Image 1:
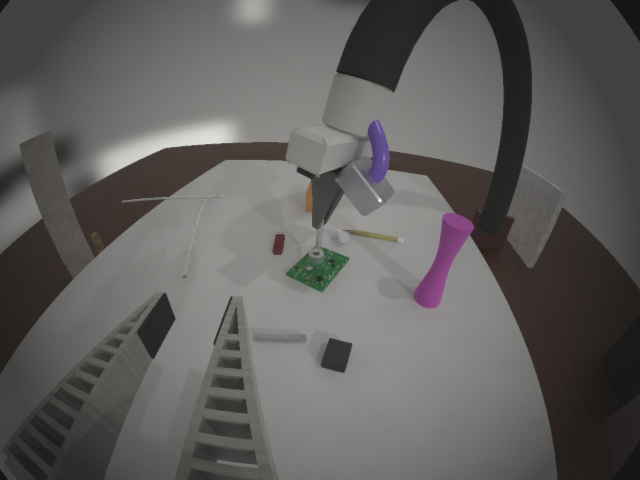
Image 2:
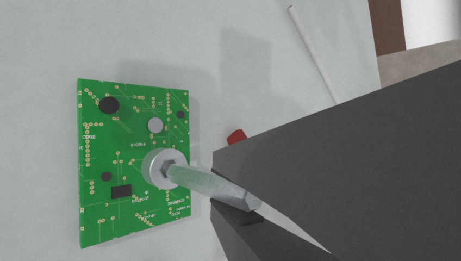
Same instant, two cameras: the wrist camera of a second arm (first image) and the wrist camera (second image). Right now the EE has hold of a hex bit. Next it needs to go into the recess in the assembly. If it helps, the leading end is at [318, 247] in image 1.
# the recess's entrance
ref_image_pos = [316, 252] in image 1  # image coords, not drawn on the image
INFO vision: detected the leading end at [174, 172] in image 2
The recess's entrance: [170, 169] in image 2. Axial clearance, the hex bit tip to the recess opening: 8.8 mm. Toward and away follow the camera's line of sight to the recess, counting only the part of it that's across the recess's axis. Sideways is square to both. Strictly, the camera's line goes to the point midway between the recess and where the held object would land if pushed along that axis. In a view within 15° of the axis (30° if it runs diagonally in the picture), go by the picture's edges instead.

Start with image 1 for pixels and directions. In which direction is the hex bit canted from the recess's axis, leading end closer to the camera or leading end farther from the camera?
farther

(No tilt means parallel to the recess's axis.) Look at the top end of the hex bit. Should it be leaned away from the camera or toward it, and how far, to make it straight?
Away from the camera, 2 degrees

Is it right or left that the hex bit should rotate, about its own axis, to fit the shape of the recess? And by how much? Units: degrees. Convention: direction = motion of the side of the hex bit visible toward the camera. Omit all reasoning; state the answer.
2 degrees right

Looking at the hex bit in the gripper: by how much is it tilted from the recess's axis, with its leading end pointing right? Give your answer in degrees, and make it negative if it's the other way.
-2

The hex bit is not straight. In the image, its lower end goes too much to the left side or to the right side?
left

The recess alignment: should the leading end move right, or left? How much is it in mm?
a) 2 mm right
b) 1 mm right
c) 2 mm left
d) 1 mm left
c

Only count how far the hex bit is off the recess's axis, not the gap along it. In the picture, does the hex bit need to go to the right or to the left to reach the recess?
It needs to go to the left.
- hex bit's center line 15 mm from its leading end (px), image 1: [319, 237]
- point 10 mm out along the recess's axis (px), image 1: [316, 246]
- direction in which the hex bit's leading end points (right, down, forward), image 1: [-0.05, 0.80, 0.59]
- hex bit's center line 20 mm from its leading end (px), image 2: [199, 179]
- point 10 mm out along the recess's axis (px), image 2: [181, 172]
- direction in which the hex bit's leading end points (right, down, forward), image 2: [-0.62, 0.02, 0.78]
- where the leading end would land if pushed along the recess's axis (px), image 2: [165, 169]
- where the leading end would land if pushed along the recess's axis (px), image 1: [317, 253]
